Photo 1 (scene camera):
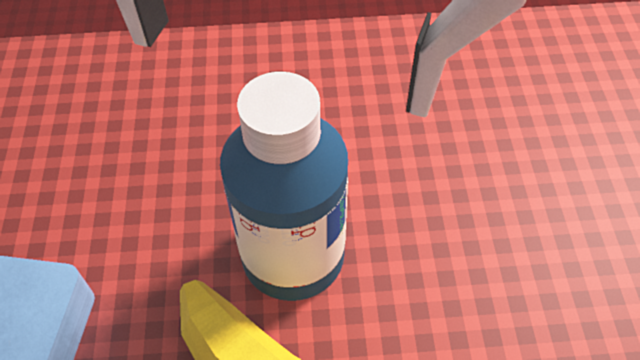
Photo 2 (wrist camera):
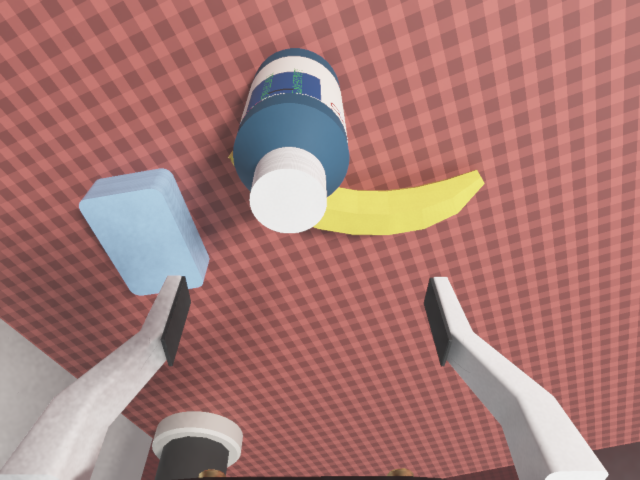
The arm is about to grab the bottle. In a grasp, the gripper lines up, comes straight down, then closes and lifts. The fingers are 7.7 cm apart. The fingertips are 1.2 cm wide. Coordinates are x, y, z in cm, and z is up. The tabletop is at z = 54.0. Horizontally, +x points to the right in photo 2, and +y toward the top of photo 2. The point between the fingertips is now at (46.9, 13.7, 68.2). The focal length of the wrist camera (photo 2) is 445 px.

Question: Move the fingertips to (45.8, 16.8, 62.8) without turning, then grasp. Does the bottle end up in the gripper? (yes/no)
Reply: no

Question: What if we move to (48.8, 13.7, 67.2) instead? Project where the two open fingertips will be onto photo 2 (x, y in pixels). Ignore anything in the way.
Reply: (251, 267) and (475, 268)

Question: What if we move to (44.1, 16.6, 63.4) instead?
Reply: (126, 140) and (337, 143)

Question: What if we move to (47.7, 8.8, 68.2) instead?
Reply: (231, 378) and (427, 378)

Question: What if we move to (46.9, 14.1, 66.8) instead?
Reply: (196, 252) and (421, 253)
